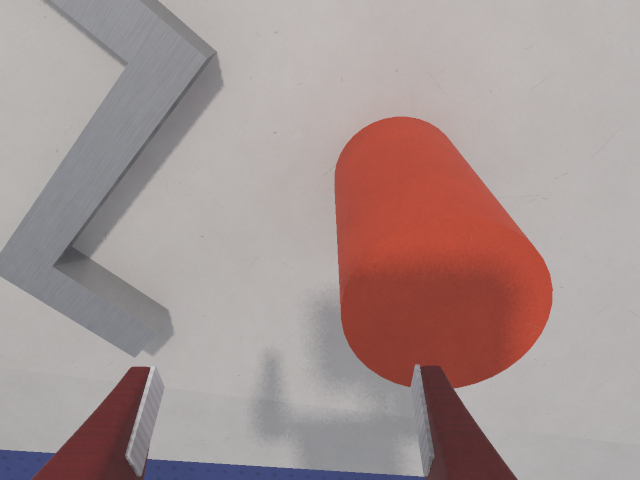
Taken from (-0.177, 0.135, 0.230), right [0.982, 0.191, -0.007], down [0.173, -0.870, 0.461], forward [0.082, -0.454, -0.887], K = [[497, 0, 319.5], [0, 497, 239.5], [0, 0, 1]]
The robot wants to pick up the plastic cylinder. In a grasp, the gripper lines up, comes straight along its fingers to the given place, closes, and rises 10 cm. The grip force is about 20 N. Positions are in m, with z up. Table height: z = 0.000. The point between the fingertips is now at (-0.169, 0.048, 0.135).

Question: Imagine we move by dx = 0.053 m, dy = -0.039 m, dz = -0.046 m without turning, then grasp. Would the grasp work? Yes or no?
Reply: No
